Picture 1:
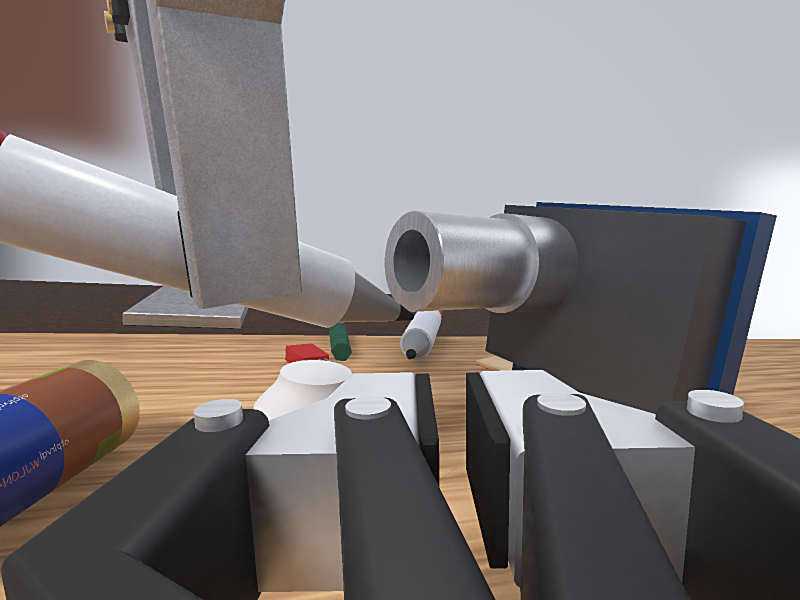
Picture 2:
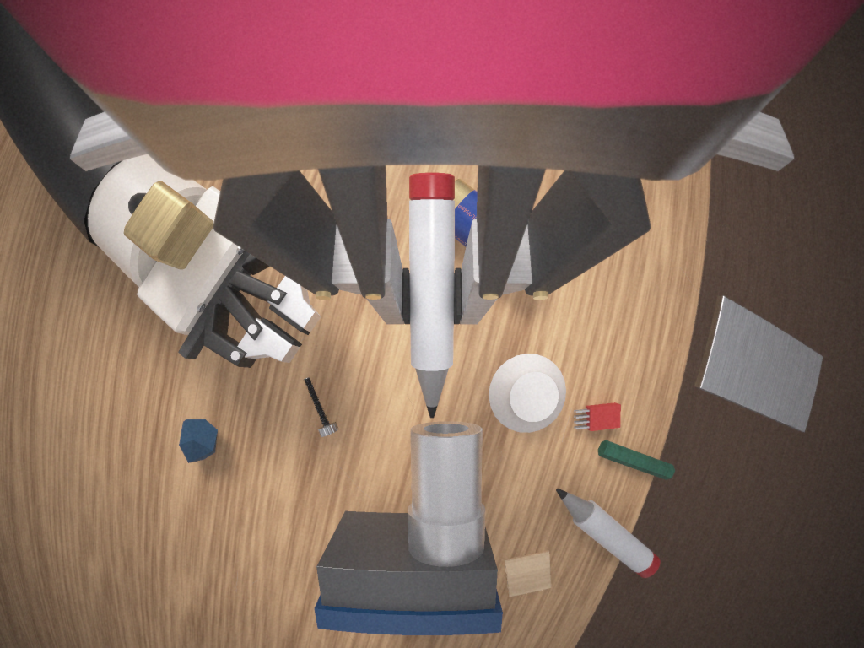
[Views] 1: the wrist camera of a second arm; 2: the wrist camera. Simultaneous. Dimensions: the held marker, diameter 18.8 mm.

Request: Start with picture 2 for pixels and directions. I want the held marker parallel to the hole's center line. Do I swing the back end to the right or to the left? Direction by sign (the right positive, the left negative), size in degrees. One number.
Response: -1

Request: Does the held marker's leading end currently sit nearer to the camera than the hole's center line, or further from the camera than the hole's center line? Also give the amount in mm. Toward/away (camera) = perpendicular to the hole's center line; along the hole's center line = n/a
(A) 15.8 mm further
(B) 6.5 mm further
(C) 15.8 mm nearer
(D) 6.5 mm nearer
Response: A

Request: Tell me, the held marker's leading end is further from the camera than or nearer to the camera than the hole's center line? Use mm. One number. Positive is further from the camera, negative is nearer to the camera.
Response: 15.8

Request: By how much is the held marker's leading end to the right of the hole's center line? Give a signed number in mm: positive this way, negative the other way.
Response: -6.3

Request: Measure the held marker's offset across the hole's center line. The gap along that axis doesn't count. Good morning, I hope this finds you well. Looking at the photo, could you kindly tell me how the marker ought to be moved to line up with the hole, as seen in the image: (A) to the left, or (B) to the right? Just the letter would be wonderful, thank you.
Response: B

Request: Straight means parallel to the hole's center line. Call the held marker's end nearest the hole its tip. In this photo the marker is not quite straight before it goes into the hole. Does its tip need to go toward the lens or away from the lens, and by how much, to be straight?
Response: Toward the lens, 17°

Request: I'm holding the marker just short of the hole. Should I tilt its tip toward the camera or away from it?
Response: Toward the camera.
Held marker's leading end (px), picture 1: [412, 317]
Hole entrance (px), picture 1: [410, 261]
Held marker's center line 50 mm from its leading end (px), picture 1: [251, 266]
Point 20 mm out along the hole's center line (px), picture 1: [352, 260]
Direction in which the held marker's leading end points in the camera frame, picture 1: [0.77, 0.26, 0.58]
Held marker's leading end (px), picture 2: [432, 417]
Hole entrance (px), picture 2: [446, 428]
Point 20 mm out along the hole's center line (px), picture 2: [446, 382]
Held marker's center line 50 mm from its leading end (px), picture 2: [432, 312]
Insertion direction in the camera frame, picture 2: [0.01, 1.00, -0.04]
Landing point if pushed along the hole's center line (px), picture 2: [432, 421]
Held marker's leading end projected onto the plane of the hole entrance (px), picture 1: [417, 316]
